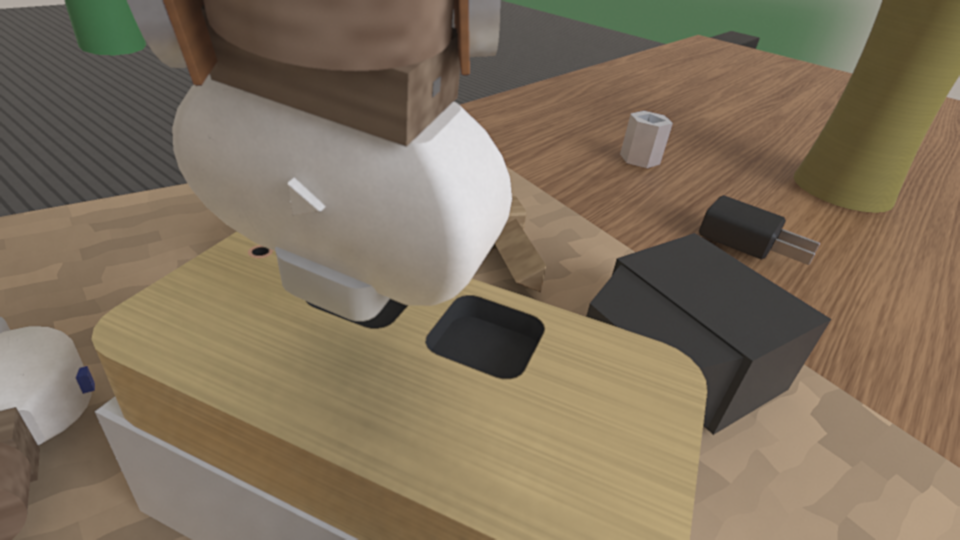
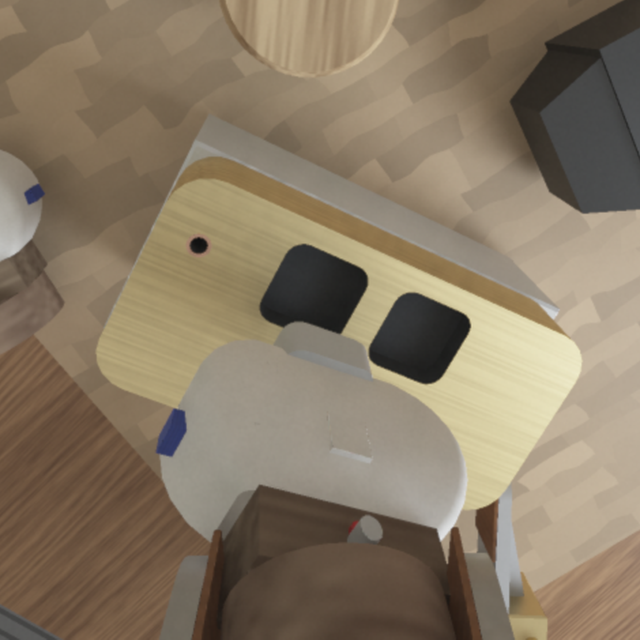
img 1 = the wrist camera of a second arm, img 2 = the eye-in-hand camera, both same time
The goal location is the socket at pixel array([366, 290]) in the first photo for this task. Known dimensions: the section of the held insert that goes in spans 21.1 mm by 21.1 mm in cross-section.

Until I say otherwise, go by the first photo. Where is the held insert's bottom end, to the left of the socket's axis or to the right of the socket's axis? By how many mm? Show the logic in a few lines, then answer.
Leading end at (350, 274), socket at (366, 290)
Gap along the axis ≈ 12.3 mm
Pushed straight in, it lands at (352, 320)
Its miss has a component of 15.2 px to the left
Scale that way ≈ 4.58 px/mm
Offset = 15.2 / 4.58 = 3.3 mm
Answer: left, 3.3 mm
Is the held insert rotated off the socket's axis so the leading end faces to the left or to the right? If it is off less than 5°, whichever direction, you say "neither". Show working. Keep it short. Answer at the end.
Leading end at (350, 274)
50 mm back along its center line: (333, 24)
If it were straight, that would be at (338, 8)
The difference has a component of 4.7 px to the left
At about 7.11 px/mm, that's 4.7 / 7.11 = 0.7 mm
Its back end leans asin(0.7 / 50) = 1° that way, so its leading end points to the right
Answer: neither
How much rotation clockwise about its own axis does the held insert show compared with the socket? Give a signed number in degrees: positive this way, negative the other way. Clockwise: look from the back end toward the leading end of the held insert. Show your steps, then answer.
Across its leading end, its midline runs from (308, 257) to (394, 292)
Matched to the socket, that would run from (308, 257) to (393, 293)
So it's rolled about 1° anticlockwise
Answer: -1
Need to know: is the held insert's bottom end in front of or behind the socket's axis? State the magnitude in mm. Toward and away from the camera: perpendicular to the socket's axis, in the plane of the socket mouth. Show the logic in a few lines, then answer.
The first photo: leading end at (350, 274), socket at (366, 290)
The second photo: leading end at (309, 364), socket at (314, 294)
Let g be the gap along the axis, d the offset away from the first photo's camera, and s the offset to the right in the first photo
s ≈ -3.3 mm
In the first photo it looks 3.2 mm out along the axis: 0.79 g + 0.62 d + 0.01 s = 3.2
In the second photo it looks 15.0 mm out along the axis: 0.47 g - 0.88 d + 0.03 s = 15.0
Solving: g = 12.4 mm, d = -10.6 mm
Answer: in front, 10.6 mm
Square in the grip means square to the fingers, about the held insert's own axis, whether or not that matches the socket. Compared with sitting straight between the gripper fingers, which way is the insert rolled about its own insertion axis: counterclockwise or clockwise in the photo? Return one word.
clockwise
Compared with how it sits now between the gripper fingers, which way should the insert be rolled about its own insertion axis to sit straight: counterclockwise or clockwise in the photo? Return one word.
counterclockwise
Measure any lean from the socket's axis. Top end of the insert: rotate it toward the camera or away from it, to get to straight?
Away
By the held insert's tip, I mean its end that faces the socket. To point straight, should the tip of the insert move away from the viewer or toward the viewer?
toward
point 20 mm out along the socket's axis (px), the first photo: (364, 215)
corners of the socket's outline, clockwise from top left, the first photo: (296, 301), (352, 252), (431, 279), (383, 334)
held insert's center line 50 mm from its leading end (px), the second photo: (335, 605)
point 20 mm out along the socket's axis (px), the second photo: (321, 339)
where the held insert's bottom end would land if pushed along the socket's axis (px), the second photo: (306, 334)
